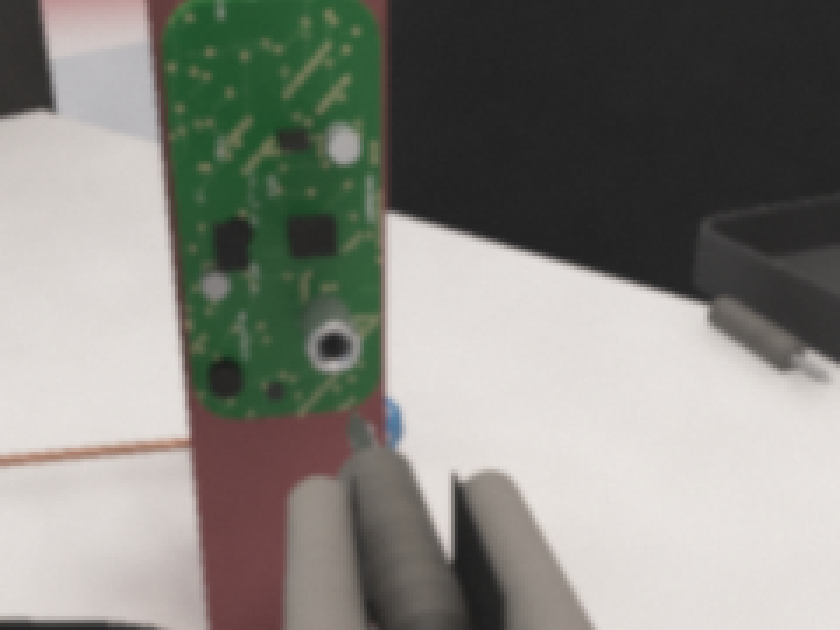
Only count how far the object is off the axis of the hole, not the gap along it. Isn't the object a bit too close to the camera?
Yes
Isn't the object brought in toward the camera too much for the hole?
Yes
